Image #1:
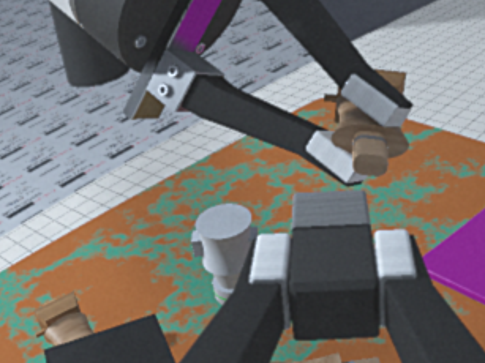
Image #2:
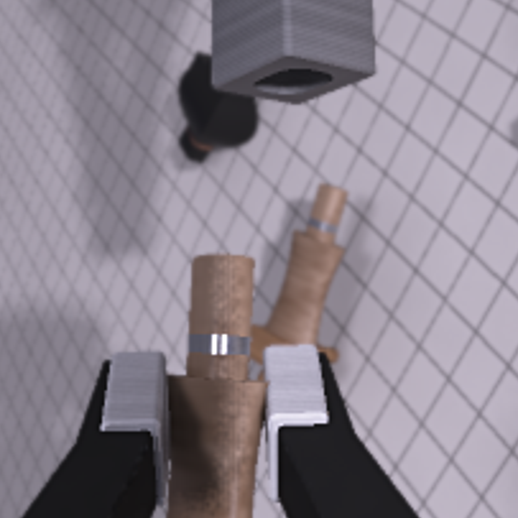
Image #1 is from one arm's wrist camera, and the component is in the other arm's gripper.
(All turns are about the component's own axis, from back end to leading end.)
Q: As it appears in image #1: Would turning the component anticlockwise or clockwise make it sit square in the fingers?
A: clockwise
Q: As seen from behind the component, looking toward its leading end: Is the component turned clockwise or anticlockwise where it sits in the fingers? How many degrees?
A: 26 degrees clockwise
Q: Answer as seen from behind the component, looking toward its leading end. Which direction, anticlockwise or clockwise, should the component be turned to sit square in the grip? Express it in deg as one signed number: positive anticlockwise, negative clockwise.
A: 26
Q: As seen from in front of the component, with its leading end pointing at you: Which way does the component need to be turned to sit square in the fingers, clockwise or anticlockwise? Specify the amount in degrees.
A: 26 degrees clockwise
